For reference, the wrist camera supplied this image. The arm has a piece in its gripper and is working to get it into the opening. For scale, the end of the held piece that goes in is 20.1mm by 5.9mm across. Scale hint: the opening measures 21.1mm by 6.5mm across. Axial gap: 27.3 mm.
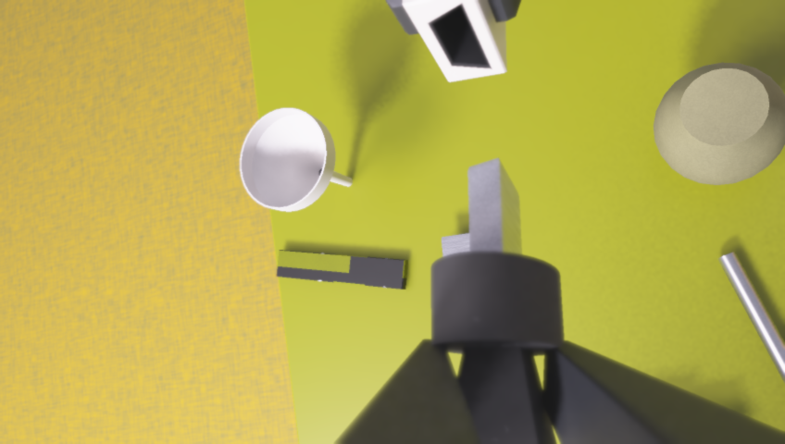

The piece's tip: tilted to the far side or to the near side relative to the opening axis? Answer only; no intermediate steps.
near side
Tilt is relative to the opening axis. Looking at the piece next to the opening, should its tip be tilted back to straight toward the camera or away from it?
Its tip should be tilted back away from the camera.
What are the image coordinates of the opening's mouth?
(459, 42)
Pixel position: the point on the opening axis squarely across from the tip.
(458, 175)
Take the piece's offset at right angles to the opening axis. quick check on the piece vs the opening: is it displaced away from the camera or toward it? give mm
away from the camera, 1.6 mm
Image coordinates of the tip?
(493, 178)
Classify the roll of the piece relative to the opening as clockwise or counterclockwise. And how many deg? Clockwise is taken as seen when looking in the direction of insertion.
clockwise, 1°
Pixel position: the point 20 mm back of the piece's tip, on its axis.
(497, 288)
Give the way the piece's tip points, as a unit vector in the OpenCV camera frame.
[0.01, -0.96, 0.27]
